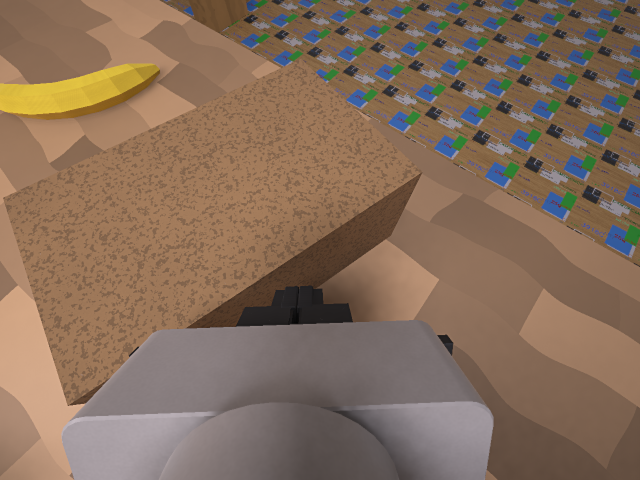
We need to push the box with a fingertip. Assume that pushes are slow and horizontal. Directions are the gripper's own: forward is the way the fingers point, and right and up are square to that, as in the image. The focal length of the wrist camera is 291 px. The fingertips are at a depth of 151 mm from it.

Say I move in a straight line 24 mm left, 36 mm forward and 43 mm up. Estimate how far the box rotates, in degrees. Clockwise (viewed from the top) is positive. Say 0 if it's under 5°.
-6

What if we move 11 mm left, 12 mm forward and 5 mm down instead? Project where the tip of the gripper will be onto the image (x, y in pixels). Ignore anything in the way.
(282, 307)

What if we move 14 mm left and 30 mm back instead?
(264, 344)
